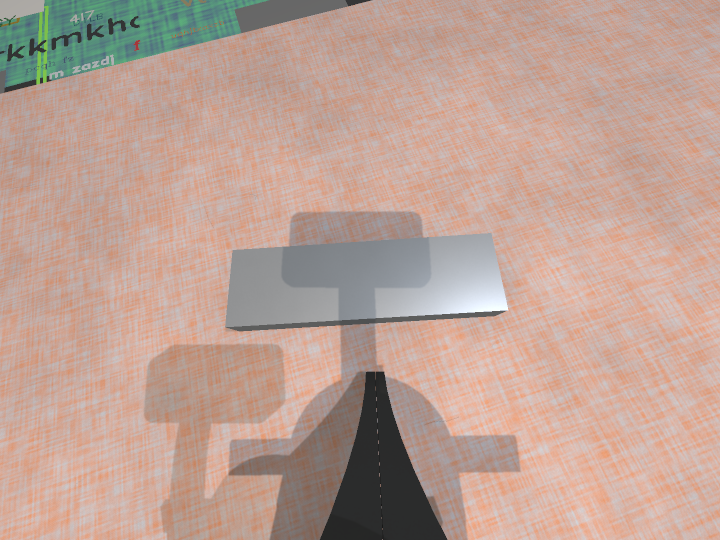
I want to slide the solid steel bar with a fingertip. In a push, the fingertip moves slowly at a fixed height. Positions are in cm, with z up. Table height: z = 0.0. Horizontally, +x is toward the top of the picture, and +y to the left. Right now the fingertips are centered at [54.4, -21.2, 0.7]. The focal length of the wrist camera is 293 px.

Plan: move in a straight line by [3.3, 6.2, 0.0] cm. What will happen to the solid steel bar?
It slides, and turns clockwise by about 5° (seen from above).

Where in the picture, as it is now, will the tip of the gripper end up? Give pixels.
[260, 313]
